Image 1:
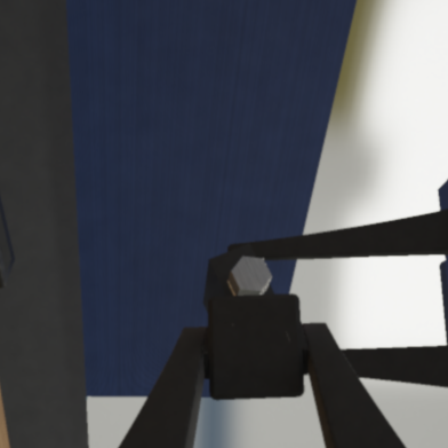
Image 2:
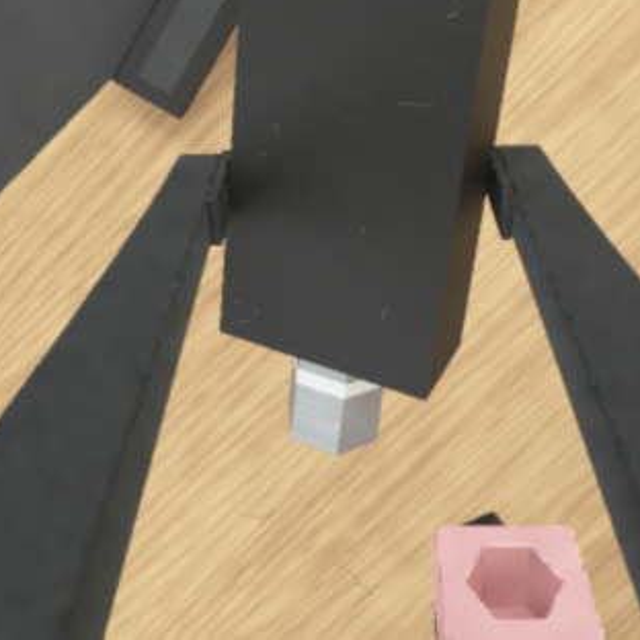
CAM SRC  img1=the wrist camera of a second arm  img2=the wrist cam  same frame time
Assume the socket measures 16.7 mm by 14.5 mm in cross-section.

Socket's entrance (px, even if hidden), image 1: (255, 350)
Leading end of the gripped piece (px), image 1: (251, 273)
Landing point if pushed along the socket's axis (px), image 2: (338, 577)
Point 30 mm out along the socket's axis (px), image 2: (519, 443)
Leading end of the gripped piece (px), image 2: (331, 426)
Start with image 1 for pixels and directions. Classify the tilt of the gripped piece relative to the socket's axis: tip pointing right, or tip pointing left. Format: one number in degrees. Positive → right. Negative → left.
+7
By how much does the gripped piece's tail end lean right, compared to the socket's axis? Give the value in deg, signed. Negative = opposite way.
-7
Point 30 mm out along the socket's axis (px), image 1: (255, 355)
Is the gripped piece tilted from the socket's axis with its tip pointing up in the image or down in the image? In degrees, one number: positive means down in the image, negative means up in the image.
-8
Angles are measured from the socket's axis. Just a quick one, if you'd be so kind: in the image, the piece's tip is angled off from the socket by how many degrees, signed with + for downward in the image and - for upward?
-8°
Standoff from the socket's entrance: 33.7 mm
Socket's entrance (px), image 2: (513, 579)
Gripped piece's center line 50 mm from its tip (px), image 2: (365, 136)
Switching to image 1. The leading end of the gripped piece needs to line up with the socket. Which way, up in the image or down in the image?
Down
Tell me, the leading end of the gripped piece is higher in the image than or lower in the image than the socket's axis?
Higher
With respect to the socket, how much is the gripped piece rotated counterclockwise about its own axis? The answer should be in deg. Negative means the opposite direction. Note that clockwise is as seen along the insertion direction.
-23
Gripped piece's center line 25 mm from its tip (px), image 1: (244, 294)
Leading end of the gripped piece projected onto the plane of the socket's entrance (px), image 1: (250, 250)
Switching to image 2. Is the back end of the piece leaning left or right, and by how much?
Right, 7°
